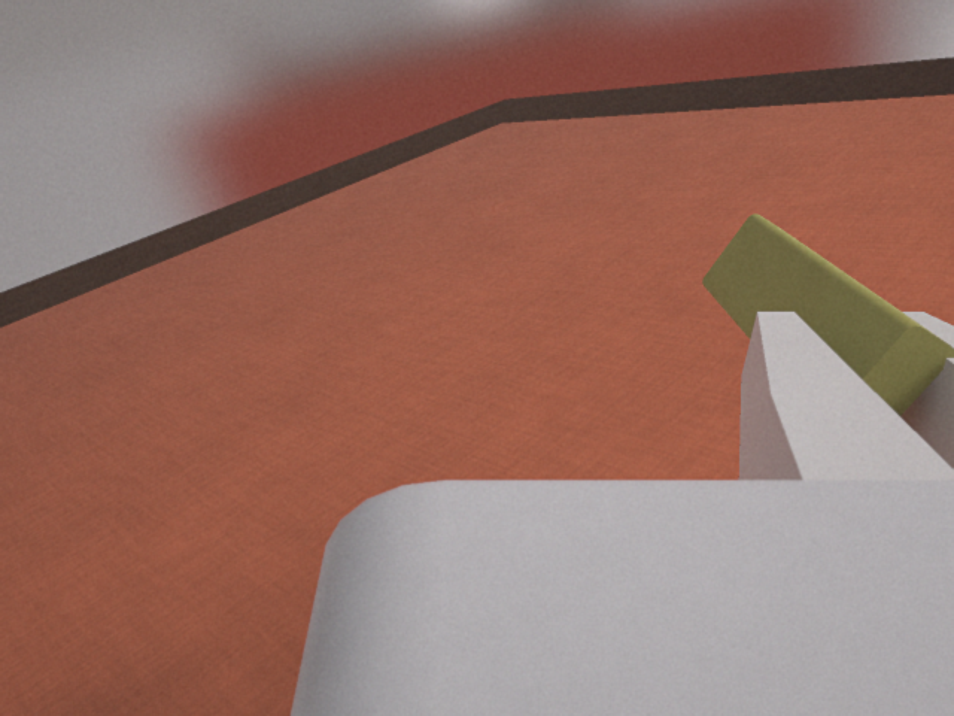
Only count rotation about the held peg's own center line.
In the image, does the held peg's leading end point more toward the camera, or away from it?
away
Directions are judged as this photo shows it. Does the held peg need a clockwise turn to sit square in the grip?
no
